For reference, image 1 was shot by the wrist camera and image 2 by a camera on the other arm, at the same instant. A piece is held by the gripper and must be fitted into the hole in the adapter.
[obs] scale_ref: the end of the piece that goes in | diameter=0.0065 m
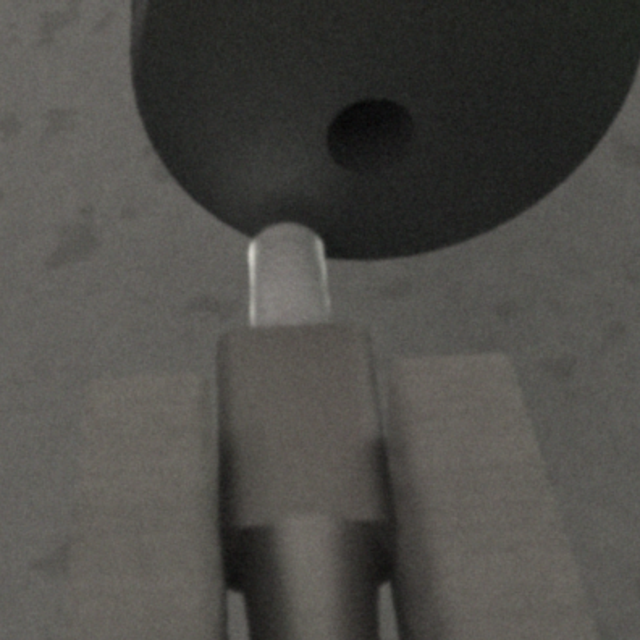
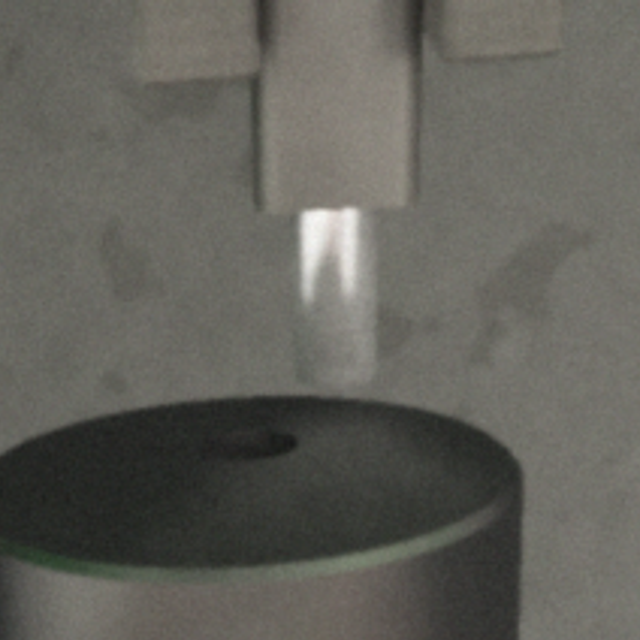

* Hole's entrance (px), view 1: (370, 137)
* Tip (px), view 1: (286, 251)
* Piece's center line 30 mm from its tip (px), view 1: (306, 526)
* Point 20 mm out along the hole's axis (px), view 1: (402, 308)
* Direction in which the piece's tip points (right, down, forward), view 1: [-0.04, -0.75, 0.66]
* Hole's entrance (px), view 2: (249, 445)
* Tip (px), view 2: (334, 376)
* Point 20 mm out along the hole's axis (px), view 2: (237, 167)
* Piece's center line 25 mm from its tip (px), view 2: (334, 39)
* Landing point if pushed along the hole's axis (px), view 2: (334, 402)
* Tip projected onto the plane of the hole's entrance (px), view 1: (284, 235)

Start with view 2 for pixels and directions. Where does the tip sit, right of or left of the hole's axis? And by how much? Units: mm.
Right, 6.6 mm

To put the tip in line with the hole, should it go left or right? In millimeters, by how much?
Left, 6.6 mm

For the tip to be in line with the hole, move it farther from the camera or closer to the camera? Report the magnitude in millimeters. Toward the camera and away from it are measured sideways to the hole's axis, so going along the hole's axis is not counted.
Closer, 10.4 mm

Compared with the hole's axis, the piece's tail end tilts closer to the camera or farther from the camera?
Closer

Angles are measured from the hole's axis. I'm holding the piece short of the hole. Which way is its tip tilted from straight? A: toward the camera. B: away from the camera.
B

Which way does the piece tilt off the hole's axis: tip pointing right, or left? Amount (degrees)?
Left, 1 deg

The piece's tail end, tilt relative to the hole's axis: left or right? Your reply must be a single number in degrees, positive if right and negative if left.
1

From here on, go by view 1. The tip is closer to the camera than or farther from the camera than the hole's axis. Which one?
Farther
